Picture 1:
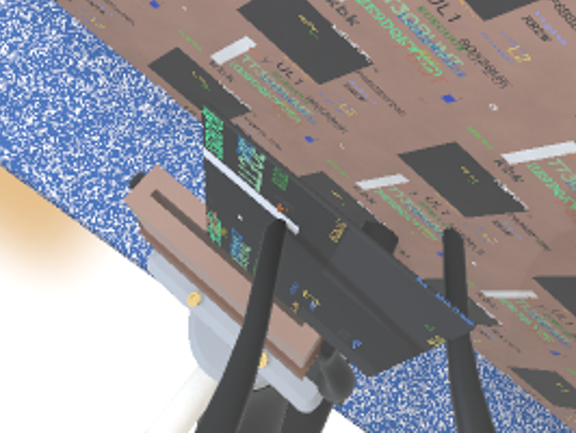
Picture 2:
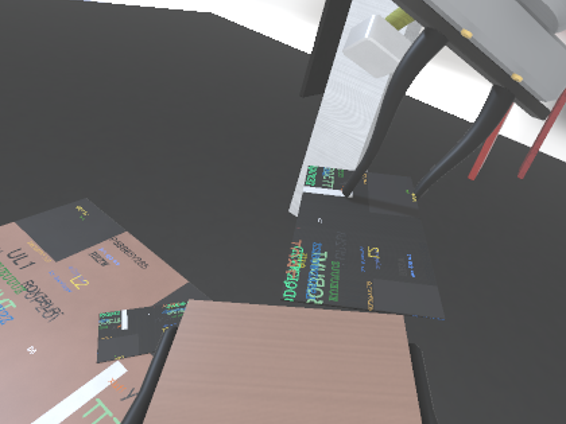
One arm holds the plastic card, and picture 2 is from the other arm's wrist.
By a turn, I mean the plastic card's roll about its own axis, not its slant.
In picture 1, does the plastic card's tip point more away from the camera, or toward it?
away

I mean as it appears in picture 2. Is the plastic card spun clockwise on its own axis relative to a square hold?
no

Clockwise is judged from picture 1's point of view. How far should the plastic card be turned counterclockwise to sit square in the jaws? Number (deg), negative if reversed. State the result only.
31.6
